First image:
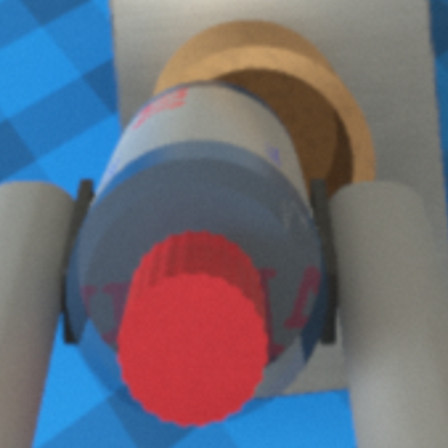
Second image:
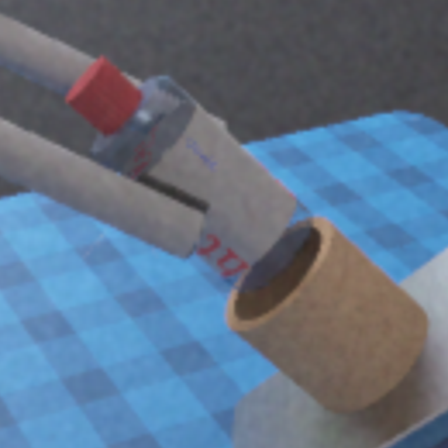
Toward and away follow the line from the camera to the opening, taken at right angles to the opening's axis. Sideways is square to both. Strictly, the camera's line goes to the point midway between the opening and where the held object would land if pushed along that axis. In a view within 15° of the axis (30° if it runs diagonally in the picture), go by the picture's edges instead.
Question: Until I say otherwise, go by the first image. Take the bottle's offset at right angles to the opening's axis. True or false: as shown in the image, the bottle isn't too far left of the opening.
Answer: False
